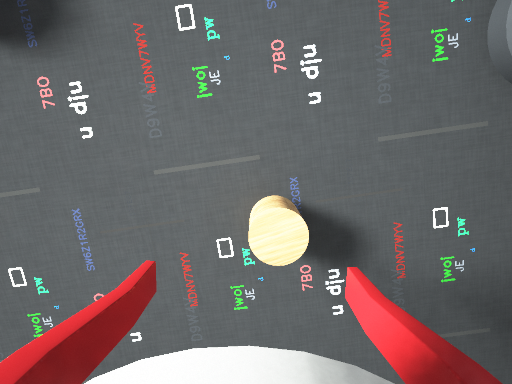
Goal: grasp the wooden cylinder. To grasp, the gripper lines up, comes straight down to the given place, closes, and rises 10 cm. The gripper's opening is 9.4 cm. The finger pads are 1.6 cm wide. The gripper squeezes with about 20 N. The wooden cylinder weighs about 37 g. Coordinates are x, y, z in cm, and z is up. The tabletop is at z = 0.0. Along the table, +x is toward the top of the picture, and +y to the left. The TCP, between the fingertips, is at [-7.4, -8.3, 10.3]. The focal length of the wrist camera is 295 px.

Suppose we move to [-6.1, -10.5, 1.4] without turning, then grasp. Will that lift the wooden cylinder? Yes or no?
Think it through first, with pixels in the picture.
Open fingertips: [221, 209] and [341, 213]
Their height above the table: 1.4 cm
Way in: clear.
The fingers overlap it by 3.0 cm from their tips.
Width at the pads: 4.0 cm
Once gripped, the pads press on it about 10° from head-on.
Weight: about 37 g
Center of mass: [276, 227], 1.2 cm horizontally from the middle of where it's gripped
The pads can hold that.
Answer: Yes
